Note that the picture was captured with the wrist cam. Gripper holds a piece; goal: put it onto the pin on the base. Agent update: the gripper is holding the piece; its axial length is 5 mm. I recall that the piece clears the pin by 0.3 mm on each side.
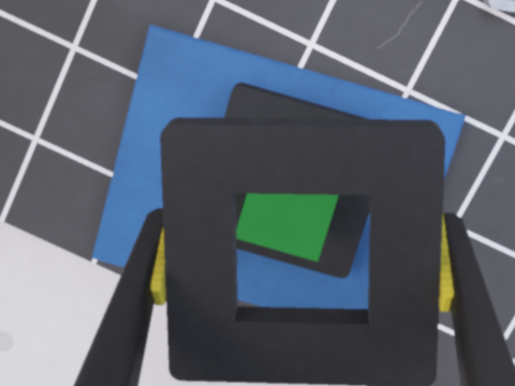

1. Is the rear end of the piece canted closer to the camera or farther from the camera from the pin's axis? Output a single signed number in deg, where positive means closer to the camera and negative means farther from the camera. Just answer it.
0

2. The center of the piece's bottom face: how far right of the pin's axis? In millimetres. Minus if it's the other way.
3.7

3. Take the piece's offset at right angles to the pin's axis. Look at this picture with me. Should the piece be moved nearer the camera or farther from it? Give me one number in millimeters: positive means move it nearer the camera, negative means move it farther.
-15.9 mm

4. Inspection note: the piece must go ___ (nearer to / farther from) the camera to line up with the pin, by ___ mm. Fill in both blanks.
Farther from, 15.9 mm

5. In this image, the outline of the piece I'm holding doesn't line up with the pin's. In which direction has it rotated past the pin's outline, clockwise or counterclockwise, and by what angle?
Counterclockwise, 16°.
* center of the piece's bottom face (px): (302, 246)
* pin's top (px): (287, 210)
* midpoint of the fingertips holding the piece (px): (304, 217)
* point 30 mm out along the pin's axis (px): (279, 266)
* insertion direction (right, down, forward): [0.05, -0.19, 0.98]

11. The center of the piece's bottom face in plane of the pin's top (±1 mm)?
no
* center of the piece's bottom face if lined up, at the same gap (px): (270, 331)
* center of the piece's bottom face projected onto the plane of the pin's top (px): (310, 149)
